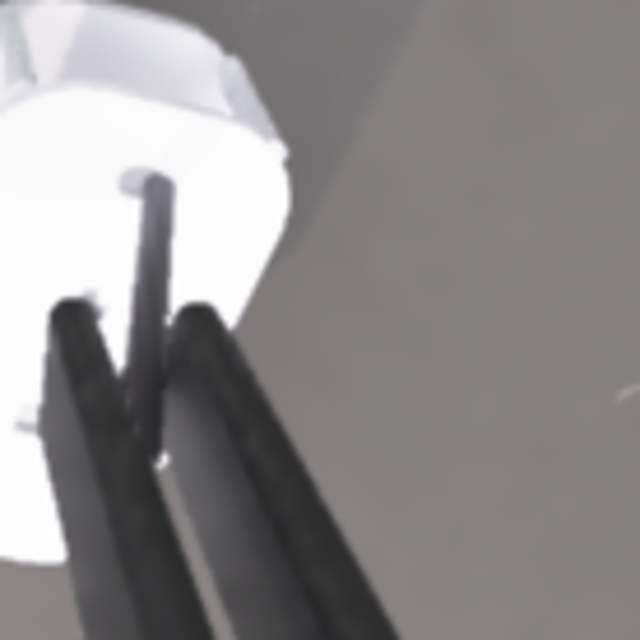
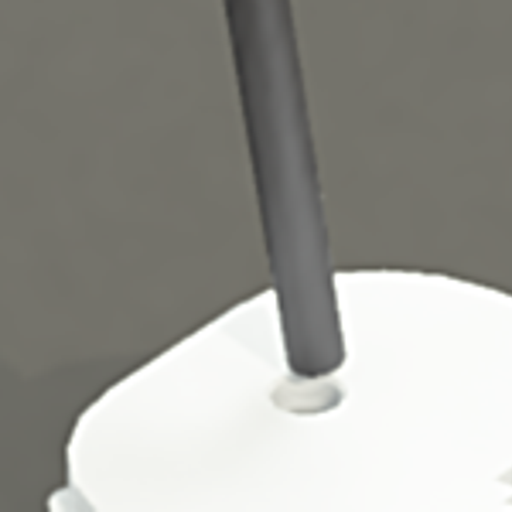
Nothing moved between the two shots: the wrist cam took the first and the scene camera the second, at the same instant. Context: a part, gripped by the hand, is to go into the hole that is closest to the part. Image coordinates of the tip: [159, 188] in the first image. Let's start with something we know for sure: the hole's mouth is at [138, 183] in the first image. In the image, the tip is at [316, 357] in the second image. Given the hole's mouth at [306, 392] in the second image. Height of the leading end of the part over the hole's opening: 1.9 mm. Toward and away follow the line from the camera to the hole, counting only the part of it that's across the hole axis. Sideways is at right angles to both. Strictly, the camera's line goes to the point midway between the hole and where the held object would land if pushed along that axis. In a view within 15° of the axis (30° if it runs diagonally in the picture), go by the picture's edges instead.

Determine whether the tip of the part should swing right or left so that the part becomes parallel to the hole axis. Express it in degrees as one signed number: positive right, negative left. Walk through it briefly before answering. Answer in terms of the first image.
Tip at [159, 188]
50 mm back along its center line: [143, 376]
If it were straight, that would be at [236, 406]
The difference has a component of 78.0 px left
At about 8.25 px/mm, that's 78.0 / 8.25 = 9.5 mm
Its back end leans asin(9.5 / 50) = 11° that way, so its tip points right
Answer: -11

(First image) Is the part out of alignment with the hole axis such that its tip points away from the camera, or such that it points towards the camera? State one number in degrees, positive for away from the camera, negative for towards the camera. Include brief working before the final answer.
Tip at [159, 188]
50 mm back along its center line: [143, 376]
If it were straight, that would be at [236, 406]
The difference has a component of 45.8 px towards the camera
At about 6.24 px/mm, that's 45.8 / 6.24 = 7.3 mm
Its back end leans asin(7.3 / 50) = 8° that way, so its tip points away from the camera
Answer: 8

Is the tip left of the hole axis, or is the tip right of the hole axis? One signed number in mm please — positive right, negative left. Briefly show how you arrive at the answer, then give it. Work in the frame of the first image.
Tip at [159, 188], hole at [138, 183]
Gap along the axis ≈ 1.9 mm
Pushed straight in, it lands at [157, 181]
Its miss has a component of 19.0 px right
Scale that way ≈ 6.52 px/mm
Offset = 19.0 / 6.52 = 2.9 mm
Answer: 2.9

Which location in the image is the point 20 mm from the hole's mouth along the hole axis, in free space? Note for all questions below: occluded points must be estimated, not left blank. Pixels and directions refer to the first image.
[162, 257]

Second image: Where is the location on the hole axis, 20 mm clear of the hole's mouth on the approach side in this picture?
[311, 188]

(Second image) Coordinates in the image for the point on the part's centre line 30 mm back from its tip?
[271, 87]

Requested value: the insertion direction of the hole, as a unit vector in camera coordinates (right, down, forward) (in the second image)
[-0.03, 0.95, 0.31]

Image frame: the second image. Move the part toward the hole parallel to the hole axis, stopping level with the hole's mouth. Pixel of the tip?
[316, 375]
